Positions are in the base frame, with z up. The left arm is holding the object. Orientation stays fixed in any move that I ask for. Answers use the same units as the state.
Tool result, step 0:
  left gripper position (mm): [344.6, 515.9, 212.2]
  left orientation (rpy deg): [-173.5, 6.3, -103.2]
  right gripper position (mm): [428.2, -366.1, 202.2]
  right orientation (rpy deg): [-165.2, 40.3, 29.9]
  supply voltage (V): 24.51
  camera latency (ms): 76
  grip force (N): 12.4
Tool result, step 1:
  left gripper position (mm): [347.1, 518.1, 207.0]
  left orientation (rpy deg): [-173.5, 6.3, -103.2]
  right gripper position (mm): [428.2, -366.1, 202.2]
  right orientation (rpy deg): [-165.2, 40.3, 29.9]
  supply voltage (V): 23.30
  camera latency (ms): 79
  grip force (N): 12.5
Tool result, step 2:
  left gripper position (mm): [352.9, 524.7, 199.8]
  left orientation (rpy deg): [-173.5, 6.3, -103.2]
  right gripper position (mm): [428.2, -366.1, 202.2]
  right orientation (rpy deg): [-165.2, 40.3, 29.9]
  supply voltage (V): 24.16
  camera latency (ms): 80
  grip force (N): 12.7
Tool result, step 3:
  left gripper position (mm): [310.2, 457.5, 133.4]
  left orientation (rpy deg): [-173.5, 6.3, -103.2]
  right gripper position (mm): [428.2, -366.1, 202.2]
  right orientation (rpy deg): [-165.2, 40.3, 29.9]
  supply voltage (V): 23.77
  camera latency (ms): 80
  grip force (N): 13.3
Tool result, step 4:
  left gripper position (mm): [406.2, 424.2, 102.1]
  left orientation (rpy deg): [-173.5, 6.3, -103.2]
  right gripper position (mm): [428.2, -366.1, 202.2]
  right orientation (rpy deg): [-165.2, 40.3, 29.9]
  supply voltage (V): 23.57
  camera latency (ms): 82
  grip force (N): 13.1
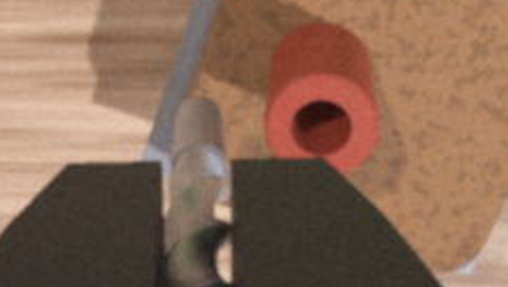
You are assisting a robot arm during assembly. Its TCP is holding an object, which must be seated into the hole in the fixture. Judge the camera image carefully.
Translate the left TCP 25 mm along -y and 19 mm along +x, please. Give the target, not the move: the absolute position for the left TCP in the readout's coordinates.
[425.2, 399.2, 102.1]
